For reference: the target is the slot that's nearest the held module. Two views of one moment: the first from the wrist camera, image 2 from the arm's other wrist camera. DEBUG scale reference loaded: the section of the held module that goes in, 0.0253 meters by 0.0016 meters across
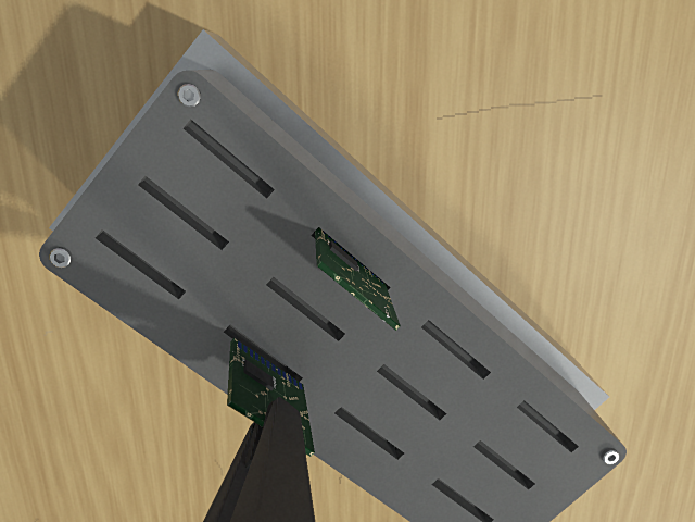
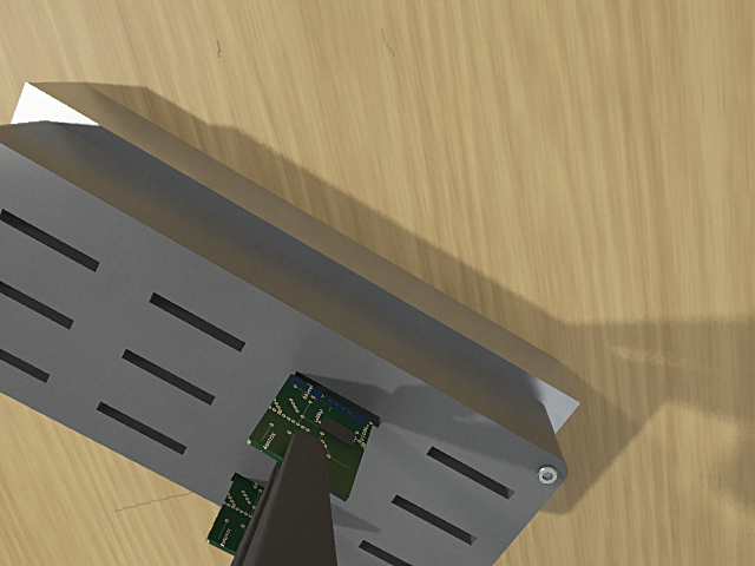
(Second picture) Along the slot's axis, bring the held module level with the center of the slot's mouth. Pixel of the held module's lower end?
(332, 396)
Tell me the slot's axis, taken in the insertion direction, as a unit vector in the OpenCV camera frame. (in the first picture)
[-0.07, -0.33, 0.94]
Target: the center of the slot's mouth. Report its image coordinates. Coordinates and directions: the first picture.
(263, 355)
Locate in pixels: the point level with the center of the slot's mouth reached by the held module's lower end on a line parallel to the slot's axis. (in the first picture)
(268, 359)
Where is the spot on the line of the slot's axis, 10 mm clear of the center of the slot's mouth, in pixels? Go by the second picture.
(332, 419)
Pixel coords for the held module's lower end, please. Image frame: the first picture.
(267, 363)
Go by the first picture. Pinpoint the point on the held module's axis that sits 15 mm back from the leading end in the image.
(269, 392)
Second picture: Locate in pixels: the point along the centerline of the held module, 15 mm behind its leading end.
(316, 430)
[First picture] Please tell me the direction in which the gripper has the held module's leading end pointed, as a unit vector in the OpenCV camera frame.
[-0.17, -0.34, 0.93]
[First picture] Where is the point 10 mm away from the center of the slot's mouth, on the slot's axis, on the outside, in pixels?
(261, 373)
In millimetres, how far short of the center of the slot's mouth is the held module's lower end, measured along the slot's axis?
2.2 mm
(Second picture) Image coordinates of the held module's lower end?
(331, 400)
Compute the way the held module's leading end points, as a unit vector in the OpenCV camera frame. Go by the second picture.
[0.17, -0.32, 0.93]
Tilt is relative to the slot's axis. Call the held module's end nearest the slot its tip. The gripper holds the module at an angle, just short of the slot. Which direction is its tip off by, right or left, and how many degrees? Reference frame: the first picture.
Left, 6 degrees
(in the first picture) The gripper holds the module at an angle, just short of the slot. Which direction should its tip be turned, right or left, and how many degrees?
Right, 6 degrees
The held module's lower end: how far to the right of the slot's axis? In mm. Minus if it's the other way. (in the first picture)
+1.4
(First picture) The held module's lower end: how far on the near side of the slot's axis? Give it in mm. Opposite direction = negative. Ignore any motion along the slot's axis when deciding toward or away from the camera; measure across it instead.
-1.2
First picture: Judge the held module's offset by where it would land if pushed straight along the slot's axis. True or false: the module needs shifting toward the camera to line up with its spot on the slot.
True
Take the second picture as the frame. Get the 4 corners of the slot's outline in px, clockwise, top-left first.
(296, 371), (384, 419), (378, 428), (291, 380)
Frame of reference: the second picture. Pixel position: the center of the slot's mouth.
(337, 399)
